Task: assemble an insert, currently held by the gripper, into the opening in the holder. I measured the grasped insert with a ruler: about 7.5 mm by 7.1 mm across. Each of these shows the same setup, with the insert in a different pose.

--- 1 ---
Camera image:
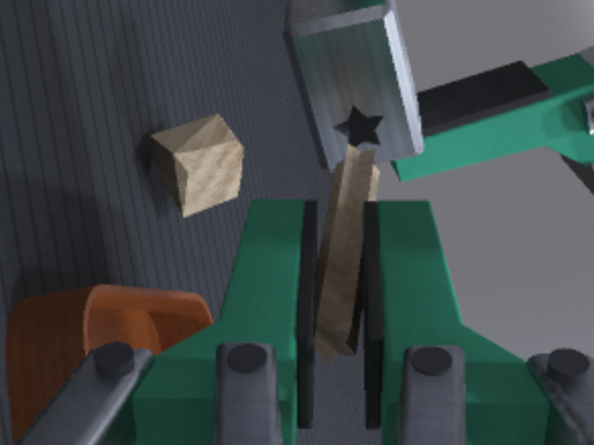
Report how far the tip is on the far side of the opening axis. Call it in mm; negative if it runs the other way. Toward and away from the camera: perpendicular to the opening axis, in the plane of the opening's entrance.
3
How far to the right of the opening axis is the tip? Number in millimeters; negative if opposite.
0
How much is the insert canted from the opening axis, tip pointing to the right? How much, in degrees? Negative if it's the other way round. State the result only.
6
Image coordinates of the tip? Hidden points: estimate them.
(358, 162)
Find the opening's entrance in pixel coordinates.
(359, 129)
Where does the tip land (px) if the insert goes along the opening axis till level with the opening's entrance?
(358, 143)

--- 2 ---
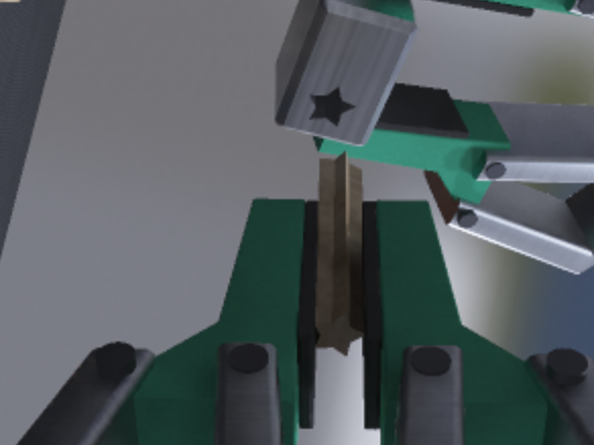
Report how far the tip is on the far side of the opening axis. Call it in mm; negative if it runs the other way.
-2
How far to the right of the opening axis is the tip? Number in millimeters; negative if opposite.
1
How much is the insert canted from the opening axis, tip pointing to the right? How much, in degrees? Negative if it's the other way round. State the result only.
2
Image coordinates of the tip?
(338, 169)
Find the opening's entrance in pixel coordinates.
(330, 107)
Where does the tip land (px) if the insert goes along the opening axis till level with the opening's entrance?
(334, 99)

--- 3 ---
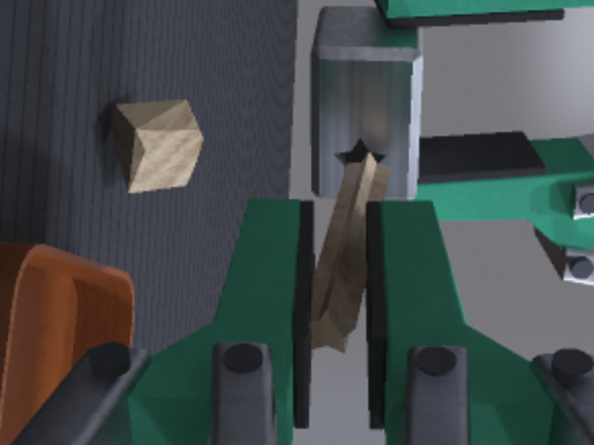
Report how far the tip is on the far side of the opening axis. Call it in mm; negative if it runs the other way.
-1
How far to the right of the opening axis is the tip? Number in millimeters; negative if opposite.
2
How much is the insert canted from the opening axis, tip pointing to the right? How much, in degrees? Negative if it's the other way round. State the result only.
5
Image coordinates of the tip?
(368, 171)
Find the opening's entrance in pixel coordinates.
(359, 162)
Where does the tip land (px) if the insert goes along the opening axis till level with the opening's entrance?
(369, 160)

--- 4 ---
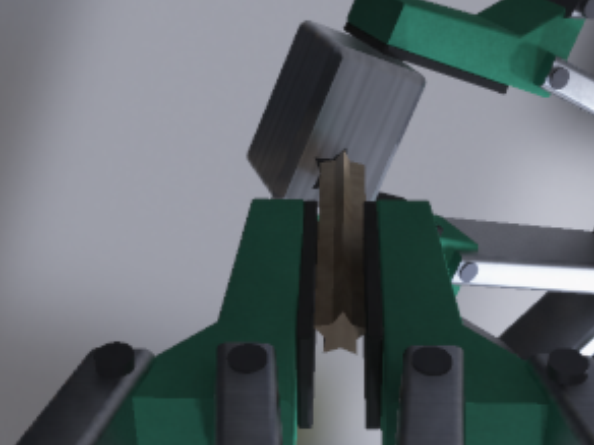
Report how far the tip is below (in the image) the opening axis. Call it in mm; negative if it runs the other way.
-1
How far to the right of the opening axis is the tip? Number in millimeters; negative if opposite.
1
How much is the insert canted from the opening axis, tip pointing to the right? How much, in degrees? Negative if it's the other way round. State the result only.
18
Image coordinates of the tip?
(342, 169)
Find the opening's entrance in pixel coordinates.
(335, 173)
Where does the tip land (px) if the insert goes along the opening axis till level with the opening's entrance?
(338, 165)

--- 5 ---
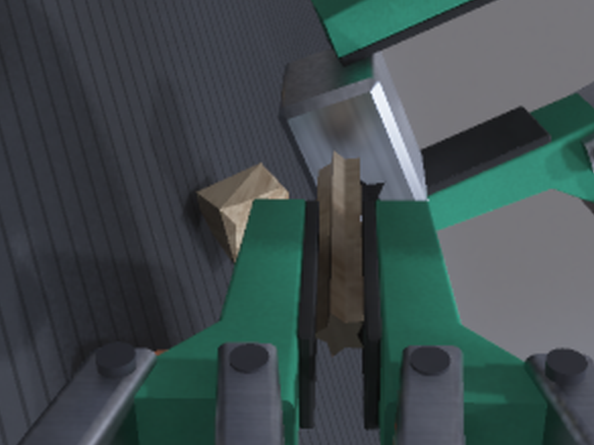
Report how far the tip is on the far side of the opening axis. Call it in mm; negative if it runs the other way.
-9
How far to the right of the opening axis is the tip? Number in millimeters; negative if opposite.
-4
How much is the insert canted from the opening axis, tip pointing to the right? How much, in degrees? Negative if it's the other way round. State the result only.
0
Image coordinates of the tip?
(341, 169)
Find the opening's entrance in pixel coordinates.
(363, 197)
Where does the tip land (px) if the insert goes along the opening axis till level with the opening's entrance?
(341, 151)

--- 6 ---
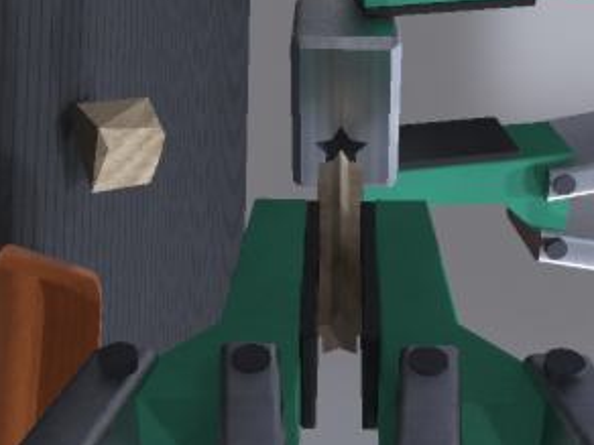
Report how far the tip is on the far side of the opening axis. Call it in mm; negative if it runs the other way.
0
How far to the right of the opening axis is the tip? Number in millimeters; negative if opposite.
0
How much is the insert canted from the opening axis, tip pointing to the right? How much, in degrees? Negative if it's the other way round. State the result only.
0
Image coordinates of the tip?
(340, 169)
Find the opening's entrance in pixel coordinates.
(340, 150)
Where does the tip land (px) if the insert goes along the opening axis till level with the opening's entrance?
(340, 150)

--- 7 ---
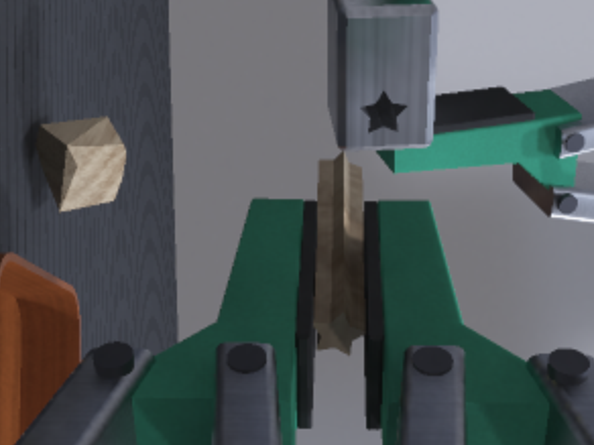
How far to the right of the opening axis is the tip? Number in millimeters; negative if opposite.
-10
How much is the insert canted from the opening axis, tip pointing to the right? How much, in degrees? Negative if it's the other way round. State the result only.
7
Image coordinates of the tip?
(339, 169)
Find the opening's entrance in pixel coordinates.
(383, 113)
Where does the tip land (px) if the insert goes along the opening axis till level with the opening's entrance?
(326, 116)

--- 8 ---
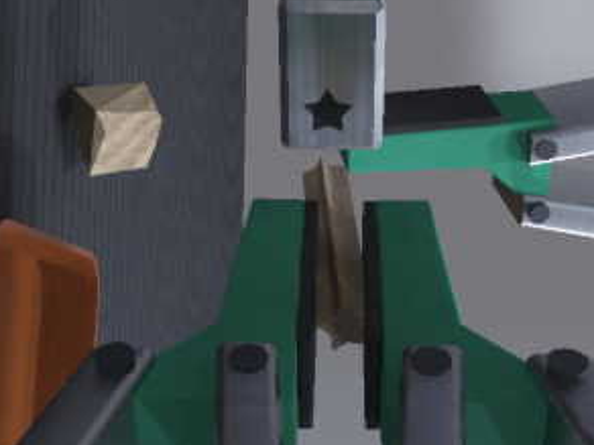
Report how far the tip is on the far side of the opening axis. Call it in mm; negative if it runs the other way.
4
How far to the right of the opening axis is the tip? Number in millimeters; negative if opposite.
0
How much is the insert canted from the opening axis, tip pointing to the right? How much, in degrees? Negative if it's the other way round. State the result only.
-4
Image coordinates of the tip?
(325, 175)
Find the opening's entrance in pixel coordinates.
(327, 112)
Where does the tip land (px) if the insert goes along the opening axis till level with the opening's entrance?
(326, 134)
